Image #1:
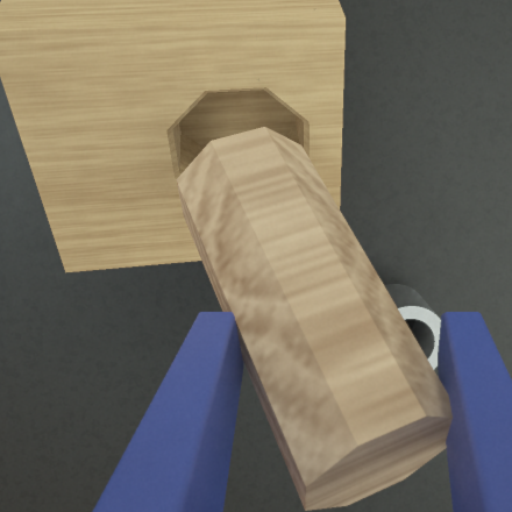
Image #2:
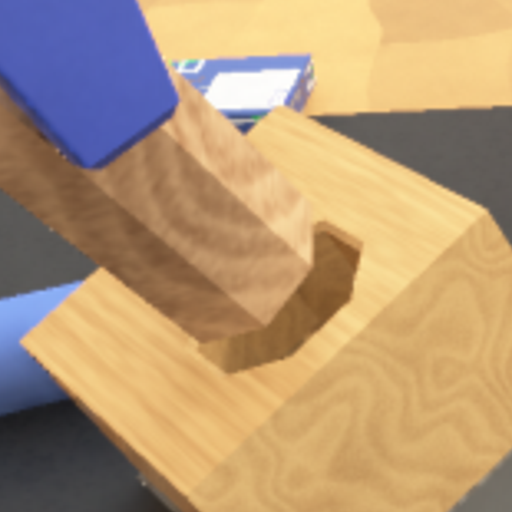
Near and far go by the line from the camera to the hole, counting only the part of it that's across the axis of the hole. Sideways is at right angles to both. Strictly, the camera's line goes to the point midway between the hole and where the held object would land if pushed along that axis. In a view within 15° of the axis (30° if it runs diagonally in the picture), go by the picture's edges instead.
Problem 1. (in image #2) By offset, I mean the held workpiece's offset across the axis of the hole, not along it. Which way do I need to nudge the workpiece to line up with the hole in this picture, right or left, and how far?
Right, 1.0 mm
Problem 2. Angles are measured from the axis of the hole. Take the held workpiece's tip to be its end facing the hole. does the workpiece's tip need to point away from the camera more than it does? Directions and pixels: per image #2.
no
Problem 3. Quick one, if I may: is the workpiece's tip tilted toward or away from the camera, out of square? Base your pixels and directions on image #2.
Away
